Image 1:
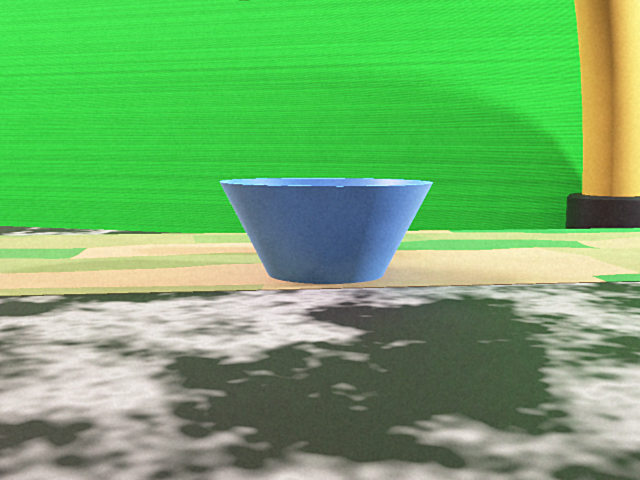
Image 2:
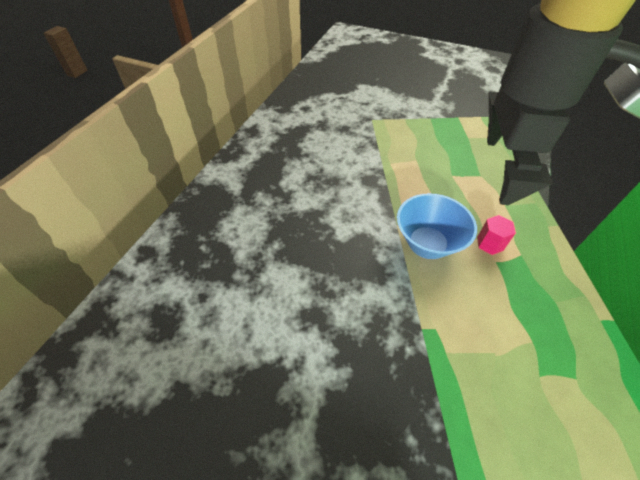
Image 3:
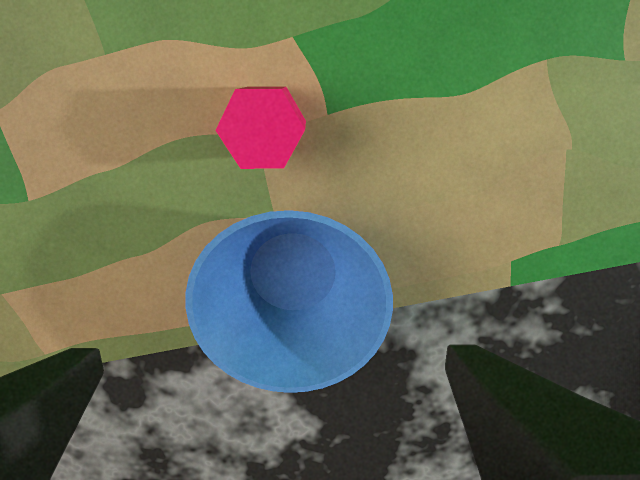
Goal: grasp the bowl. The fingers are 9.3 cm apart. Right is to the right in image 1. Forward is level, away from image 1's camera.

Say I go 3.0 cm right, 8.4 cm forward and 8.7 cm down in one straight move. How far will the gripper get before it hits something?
All the way
